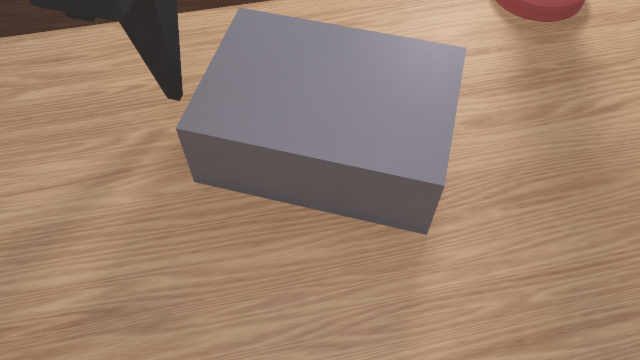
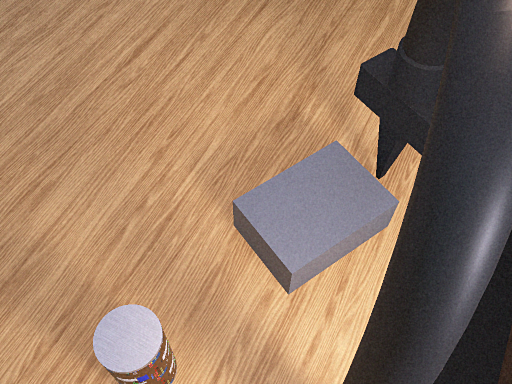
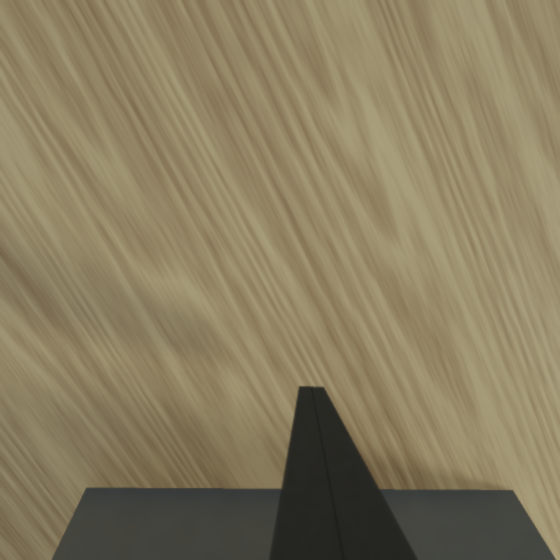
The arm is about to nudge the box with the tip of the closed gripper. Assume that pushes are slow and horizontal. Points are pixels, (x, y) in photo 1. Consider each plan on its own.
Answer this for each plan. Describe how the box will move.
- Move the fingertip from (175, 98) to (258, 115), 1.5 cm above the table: It slides along with almost no turn.
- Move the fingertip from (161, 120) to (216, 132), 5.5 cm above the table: It slides, and turns counterclockwise by about 10° (seen from above).
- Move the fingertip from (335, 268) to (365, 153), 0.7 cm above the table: It slides, and turns counterclockwise by about 15° (seen from above).
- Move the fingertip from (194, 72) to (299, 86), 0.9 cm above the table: It slides, and turns clockwise by about 15° (seen from above).
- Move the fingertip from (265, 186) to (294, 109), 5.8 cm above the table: It slides, and turns clockwise by about 10° (seen from above).
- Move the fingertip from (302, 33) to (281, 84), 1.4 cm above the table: It slides, and turns counterclockwise by about 10° (seen from above).
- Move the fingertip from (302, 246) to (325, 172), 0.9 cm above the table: It slides along with almost no turn.
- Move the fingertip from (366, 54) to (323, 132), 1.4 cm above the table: It slides along with almost no turn.
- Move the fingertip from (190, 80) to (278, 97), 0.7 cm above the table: It slides, and turns clockwise by about 5° (seen from above).
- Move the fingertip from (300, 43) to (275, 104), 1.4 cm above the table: It slides, and turns counterclockwise by about 20° (seen from above).
